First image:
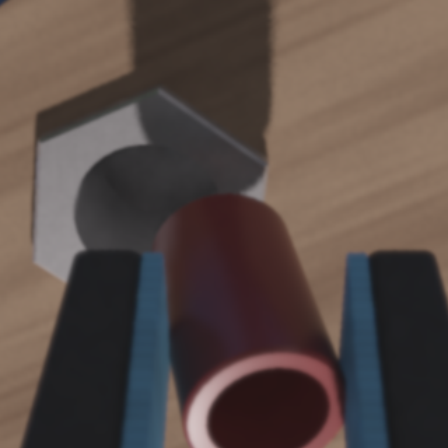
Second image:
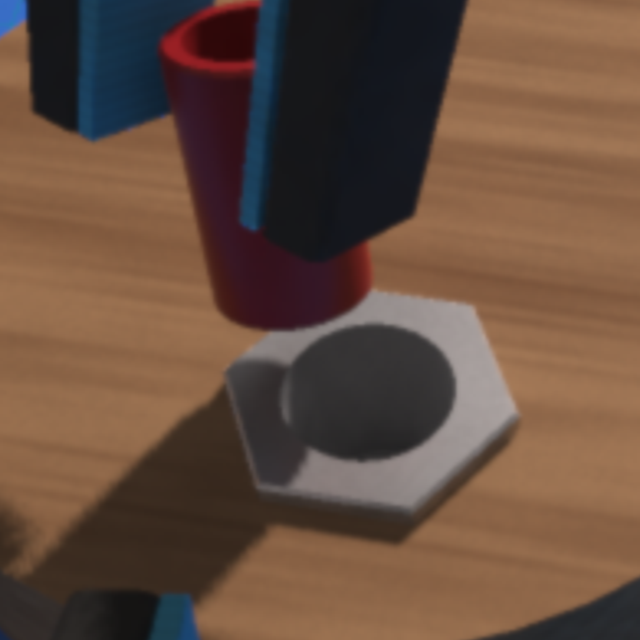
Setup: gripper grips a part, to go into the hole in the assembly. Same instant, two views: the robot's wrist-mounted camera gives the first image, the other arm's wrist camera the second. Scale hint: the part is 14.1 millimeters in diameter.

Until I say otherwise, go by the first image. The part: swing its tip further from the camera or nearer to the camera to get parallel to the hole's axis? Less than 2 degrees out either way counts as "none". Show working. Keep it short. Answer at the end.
Tip at (221, 253)
20 mm back along its center line: (260, 389)
If it were straight, that would be at (214, 353)
The difference has a component of 33.7 px further from the camera
At about 10.53 px/mm, that's 33.7 / 10.53 = 3.2 mm
Its tail end leans asin(3.2 / 20) = 9° that way, so its tip points nearer to the camera
So: Further
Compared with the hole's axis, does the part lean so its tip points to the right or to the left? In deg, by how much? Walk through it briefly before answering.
Tip at (221, 253)
20 mm back along its center line: (260, 389)
If it were straight, that would be at (214, 353)
The difference has a component of 52.6 px to the right
At about 11.97 px/mm, that's 52.6 / 11.97 = 4.4 mm
Its tail end leans asin(4.4 / 20) = 13° that way, so its tip points to the left
So: Left, 13 degrees
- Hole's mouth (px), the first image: (148, 215)
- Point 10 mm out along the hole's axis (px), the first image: (139, 253)
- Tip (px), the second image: (293, 286)
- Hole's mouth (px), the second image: (368, 390)
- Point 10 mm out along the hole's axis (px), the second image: (357, 317)
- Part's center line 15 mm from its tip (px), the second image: (264, 130)
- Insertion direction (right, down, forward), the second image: [0.00, 0.56, 0.83]
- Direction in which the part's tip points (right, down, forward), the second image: [0.05, 0.76, 0.65]
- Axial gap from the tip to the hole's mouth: 8.2 mm
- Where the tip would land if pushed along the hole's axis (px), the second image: (305, 346)
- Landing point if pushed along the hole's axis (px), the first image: (223, 221)
